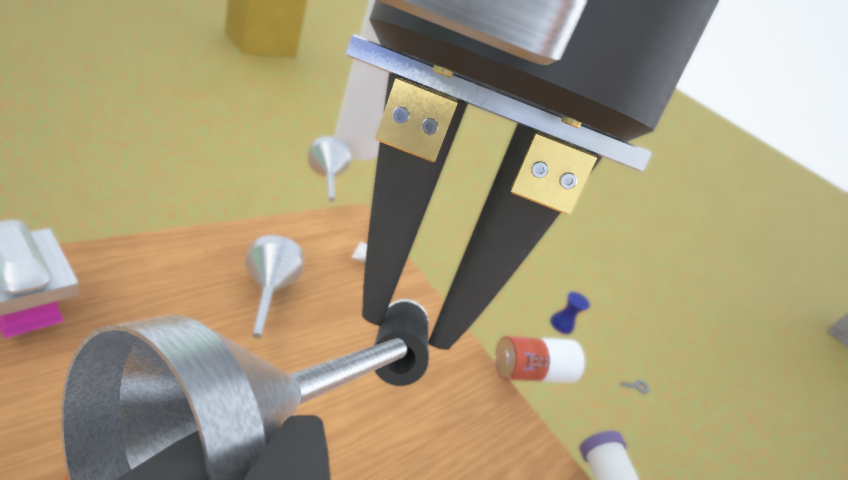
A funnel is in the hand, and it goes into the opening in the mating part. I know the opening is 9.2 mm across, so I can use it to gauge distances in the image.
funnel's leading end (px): [398, 348]
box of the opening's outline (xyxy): [384, 344, 415, 373]
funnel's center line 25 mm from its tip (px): [340, 371]
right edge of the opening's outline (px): [415, 361]
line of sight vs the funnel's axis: 37°
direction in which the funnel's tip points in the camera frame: [0.52, -0.05, 0.85]
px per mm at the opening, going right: 3.4
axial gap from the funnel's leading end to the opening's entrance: 3.7 mm
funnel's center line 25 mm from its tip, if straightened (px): [392, 387]
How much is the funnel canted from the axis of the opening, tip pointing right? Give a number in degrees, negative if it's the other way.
32
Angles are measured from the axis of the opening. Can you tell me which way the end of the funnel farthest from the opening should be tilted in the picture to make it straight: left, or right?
Right
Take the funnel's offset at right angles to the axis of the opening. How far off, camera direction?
4.8 mm too close to the camera.
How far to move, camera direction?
4.8 mm away from the camera.
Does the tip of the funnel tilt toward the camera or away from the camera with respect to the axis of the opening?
away
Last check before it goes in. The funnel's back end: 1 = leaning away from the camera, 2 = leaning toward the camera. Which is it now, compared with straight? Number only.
2
